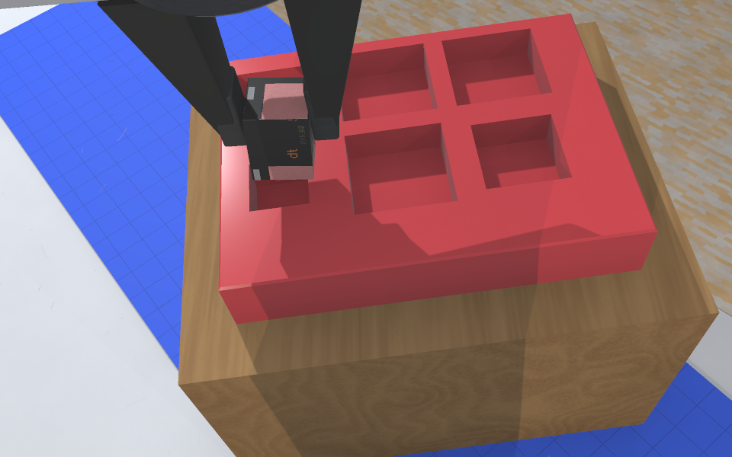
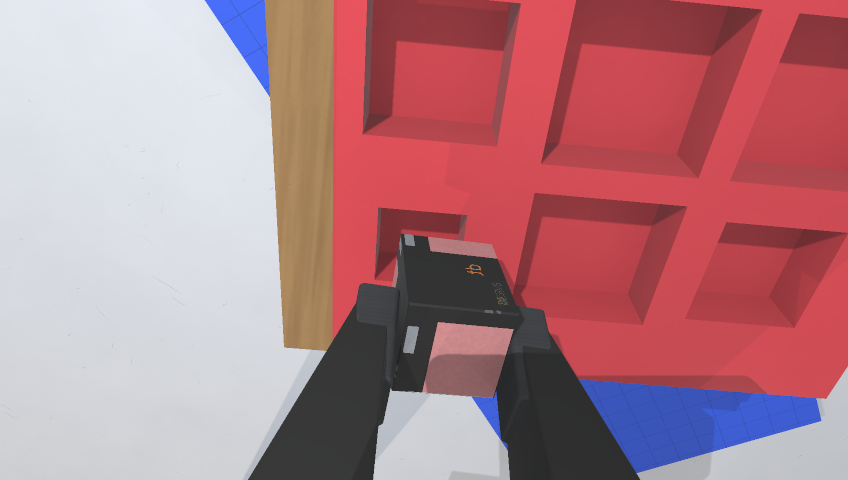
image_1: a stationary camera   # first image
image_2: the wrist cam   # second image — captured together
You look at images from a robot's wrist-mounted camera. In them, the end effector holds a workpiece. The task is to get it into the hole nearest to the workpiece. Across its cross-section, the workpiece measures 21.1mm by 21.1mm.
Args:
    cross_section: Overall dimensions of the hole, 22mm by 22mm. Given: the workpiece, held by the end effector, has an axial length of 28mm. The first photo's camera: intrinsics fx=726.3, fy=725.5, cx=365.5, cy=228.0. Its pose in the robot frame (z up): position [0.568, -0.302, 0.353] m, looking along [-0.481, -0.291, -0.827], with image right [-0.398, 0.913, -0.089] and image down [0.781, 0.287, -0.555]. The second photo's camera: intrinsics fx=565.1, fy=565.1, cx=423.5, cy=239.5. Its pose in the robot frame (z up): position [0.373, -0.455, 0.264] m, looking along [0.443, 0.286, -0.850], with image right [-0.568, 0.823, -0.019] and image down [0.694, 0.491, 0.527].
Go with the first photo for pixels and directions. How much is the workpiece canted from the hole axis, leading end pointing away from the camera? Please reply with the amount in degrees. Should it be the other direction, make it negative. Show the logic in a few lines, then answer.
Leading end at (285, 158)
20 mm back along its center line: (279, 116)
If it were straight, that would be at (274, 120)
The difference has a component of 2.6 px away from the camera
At about 2.19 px/mm, that's 2.6 / 2.19 = 1.2 mm
Its back end leans asin(1.2 / 20) = 3° that way, so its leading end points toward the camera
=> -3
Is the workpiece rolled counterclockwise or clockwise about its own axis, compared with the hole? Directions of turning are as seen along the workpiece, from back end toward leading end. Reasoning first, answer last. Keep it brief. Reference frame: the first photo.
Across its leading end, its midline runs from (255, 158) to (314, 158)
Matched to the hole, that would run from (255, 160) to (314, 156)
So it's rolled about 5° clockwise
=> Clockwise
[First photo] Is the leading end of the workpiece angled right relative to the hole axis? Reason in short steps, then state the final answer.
Leading end at (285, 158)
20 mm back along its center line: (279, 116)
If it were straight, that would be at (274, 120)
The difference has a component of 6.5 px right
At about 3.01 px/mm, that's 6.5 / 3.01 = 2.2 mm
Its back end leans asin(2.2 / 20) = 6° that way, so its leading end points left
=> No
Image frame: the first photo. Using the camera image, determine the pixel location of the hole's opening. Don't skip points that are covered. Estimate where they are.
(278, 183)
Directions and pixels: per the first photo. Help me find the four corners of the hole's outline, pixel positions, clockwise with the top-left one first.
(248, 164), (306, 156), (309, 203), (249, 211)
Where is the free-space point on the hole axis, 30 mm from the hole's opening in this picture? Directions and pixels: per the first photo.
(261, 129)
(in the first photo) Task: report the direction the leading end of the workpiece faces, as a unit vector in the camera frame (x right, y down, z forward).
[0.00, 0.63, 0.78]
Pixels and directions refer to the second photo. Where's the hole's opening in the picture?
(419, 248)
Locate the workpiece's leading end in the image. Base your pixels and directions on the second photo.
(438, 277)
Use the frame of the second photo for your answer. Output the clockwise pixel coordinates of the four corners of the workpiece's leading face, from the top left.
(401, 232), (491, 243), (472, 318), (387, 310)
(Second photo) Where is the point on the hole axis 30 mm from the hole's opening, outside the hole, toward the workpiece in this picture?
(415, 325)
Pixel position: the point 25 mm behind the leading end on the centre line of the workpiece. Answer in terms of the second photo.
(451, 343)
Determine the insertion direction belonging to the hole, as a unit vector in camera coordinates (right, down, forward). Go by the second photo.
[0.02, -0.53, 0.85]
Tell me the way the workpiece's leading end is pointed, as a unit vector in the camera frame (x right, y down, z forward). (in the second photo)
[-0.08, -0.46, 0.88]
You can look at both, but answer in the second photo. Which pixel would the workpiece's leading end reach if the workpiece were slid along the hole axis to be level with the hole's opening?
(438, 248)
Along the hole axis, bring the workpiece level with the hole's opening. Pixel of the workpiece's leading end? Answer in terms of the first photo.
(291, 180)
